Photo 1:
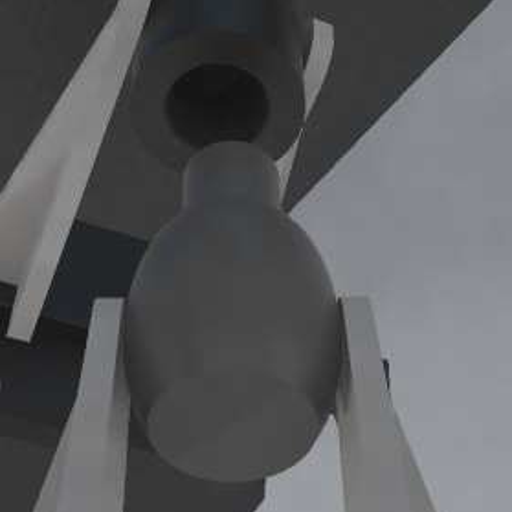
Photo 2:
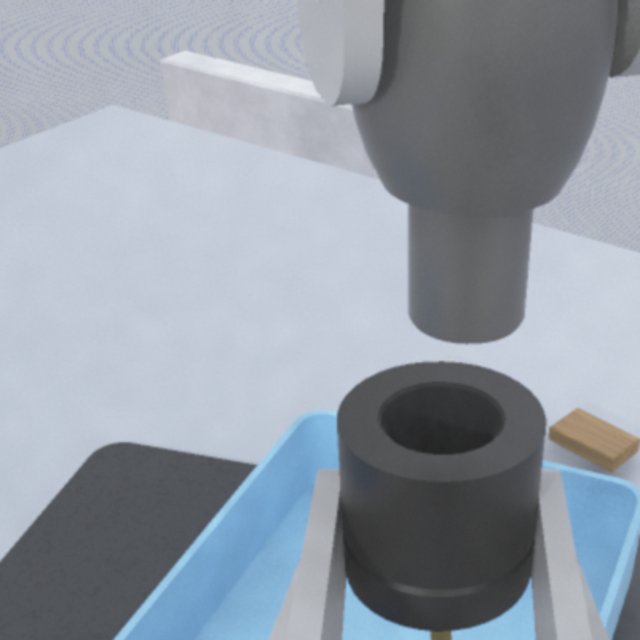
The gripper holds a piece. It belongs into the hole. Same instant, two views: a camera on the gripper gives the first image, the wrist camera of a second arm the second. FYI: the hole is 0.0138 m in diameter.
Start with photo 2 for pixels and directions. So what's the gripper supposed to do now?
Move the piece 2.3 mm left and 0.7 mm away from the camera. Then guide it straight in.
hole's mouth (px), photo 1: (217, 109)
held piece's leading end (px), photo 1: (231, 178)
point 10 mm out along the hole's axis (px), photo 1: (216, 152)
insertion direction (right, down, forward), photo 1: [0.02, -0.69, 0.73]
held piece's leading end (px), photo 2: (466, 315)
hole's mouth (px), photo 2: (441, 416)
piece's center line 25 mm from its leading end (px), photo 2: (476, 68)
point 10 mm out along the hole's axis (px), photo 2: (443, 340)
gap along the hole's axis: 13.5 mm
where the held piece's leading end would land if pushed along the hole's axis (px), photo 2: (462, 420)
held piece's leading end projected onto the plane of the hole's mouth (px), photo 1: (231, 118)

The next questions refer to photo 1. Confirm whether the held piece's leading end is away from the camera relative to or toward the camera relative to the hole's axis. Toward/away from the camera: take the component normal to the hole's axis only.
away
